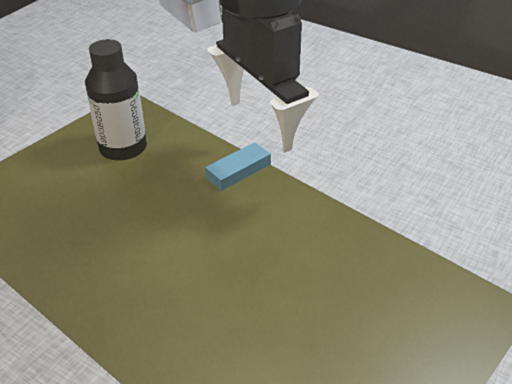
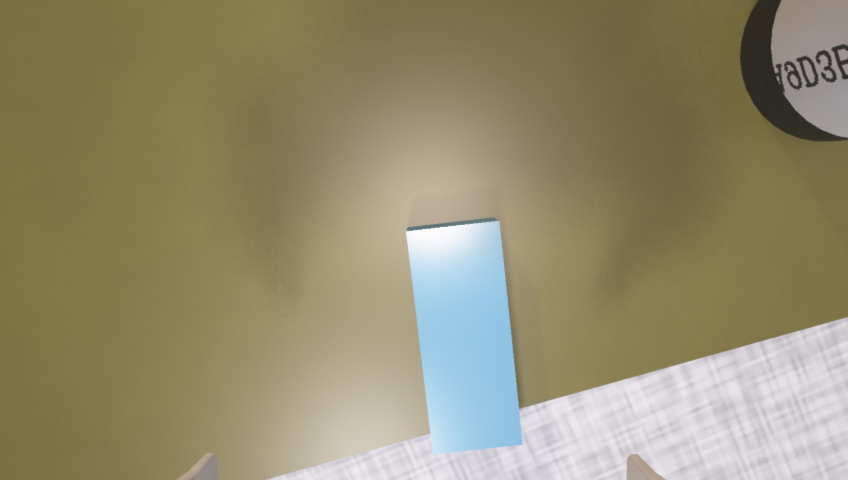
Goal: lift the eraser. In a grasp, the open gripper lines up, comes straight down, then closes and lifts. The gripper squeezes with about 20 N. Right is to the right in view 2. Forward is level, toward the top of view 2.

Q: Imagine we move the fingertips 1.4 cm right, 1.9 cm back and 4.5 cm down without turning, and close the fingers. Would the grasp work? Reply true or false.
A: false
